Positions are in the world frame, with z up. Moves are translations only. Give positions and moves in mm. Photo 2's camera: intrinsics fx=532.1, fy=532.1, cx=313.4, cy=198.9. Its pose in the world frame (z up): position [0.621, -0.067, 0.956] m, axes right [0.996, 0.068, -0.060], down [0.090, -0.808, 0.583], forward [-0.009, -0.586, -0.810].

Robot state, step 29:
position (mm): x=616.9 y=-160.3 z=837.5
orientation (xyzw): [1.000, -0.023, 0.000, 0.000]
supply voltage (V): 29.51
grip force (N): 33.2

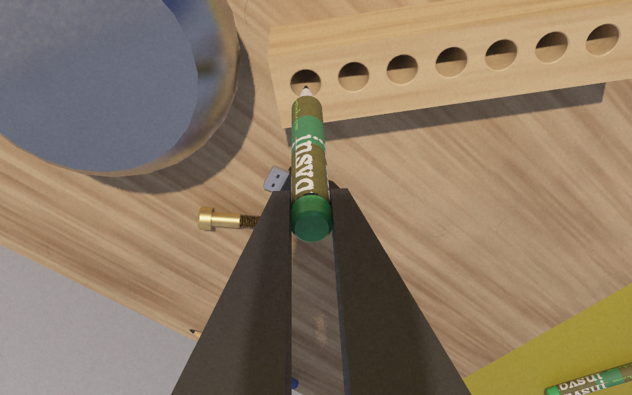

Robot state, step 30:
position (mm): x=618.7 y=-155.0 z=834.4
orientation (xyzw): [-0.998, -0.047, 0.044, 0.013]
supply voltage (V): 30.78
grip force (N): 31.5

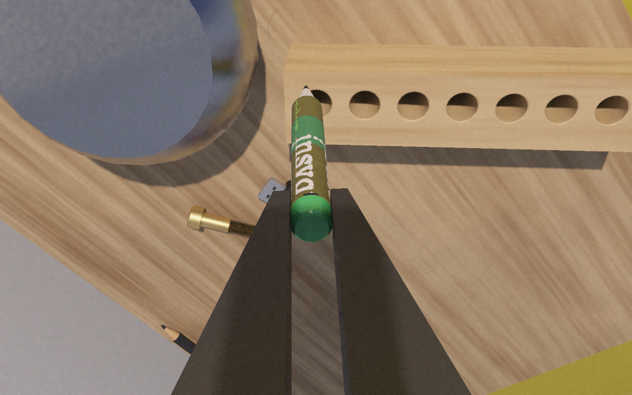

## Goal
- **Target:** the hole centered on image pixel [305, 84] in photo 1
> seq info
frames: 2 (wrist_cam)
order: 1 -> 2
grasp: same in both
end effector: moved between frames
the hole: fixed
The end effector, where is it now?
x=618.7 y=-155.0 z=834.4

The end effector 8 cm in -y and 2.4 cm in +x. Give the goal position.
x=642.7 y=-235.0 z=834.4

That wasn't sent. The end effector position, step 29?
x=616.9 y=-160.3 z=837.5
